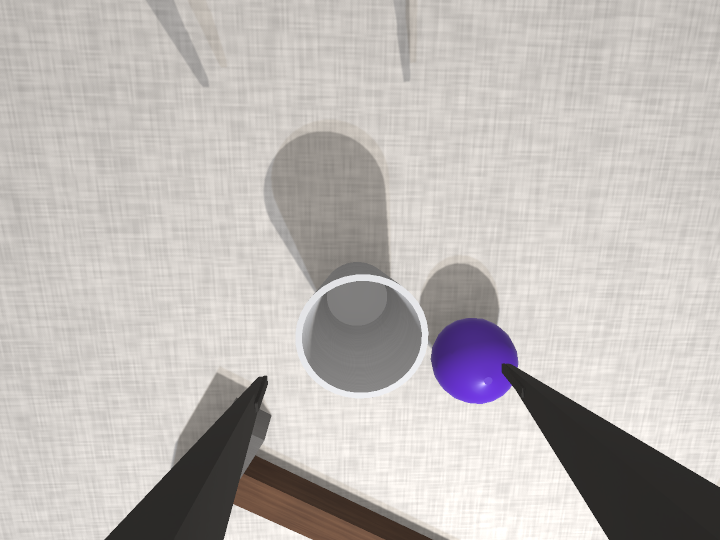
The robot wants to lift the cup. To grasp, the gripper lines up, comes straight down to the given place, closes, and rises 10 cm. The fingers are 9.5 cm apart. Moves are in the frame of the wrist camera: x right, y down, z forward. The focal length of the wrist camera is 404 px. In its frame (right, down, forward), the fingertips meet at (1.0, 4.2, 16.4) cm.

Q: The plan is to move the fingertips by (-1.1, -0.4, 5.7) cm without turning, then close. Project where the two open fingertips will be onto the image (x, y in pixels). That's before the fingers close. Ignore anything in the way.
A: (271, 343) and (445, 334)

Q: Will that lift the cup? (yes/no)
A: yes

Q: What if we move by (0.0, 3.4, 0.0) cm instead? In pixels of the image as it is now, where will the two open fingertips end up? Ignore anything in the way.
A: (267, 463) and (501, 449)

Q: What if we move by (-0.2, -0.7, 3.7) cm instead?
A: (280, 345) and (470, 336)
